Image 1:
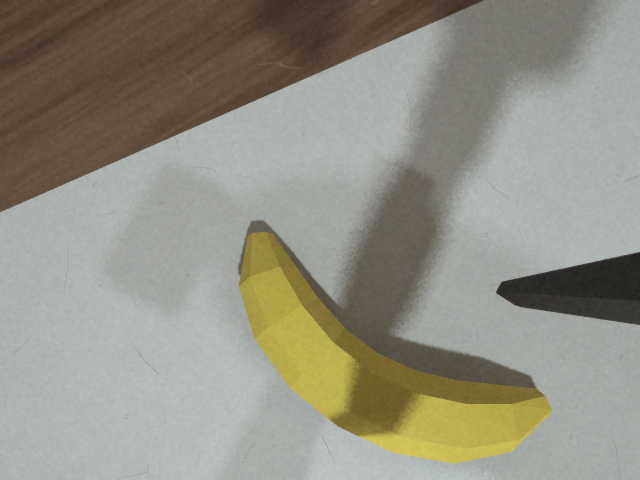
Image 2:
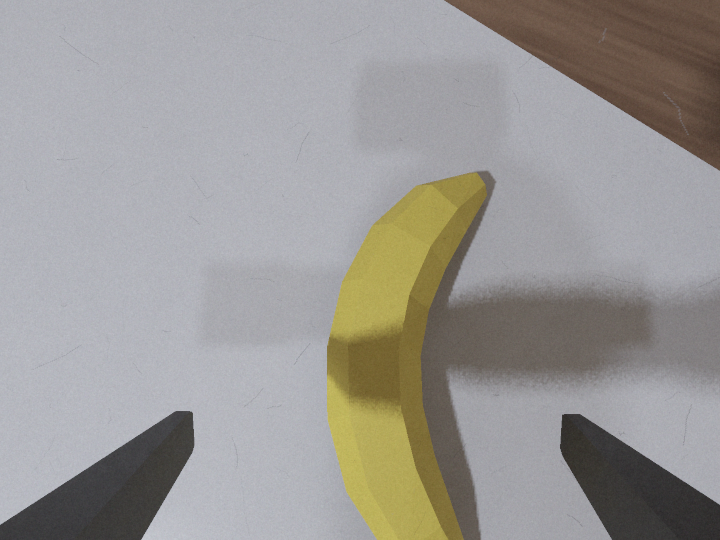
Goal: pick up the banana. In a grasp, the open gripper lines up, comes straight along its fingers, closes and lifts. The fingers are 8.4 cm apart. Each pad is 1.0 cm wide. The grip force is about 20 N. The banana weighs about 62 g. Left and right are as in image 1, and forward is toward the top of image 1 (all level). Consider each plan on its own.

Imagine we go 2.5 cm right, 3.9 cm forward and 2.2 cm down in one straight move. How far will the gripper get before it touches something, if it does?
All the way

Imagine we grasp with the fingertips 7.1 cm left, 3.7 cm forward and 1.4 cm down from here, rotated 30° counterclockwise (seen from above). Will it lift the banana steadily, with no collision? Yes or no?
No

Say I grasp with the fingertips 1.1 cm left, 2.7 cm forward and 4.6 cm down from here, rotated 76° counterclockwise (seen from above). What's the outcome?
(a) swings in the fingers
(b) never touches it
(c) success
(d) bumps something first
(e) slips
d

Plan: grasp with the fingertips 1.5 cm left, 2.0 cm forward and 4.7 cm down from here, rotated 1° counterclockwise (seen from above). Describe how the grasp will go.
It's held firmly, and lifts cleanly.
